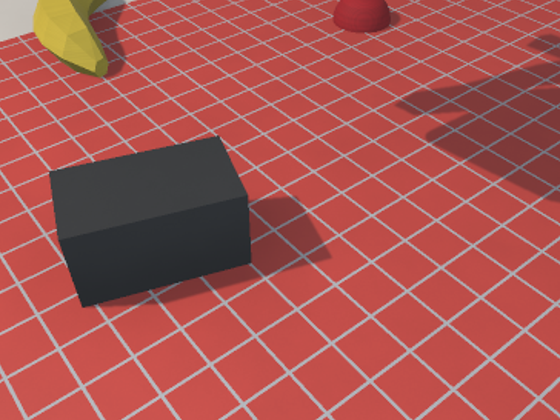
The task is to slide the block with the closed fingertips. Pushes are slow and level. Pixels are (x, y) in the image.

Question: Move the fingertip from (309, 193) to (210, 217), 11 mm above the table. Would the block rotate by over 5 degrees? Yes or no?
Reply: No
